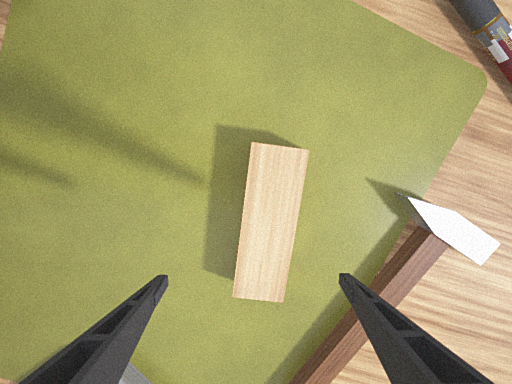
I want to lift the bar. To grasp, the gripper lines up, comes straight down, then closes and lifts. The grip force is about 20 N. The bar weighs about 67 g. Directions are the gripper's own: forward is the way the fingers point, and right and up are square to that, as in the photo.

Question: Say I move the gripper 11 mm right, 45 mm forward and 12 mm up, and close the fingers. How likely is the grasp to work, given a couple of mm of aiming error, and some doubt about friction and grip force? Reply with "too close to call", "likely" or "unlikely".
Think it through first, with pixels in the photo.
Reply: Open fingertips: (202, 229) and (333, 228)
Their height above the table: 29 mm
Way in: clear.
Between the pads: nothing. They close 6 mm short of it.
Answer: unlikely
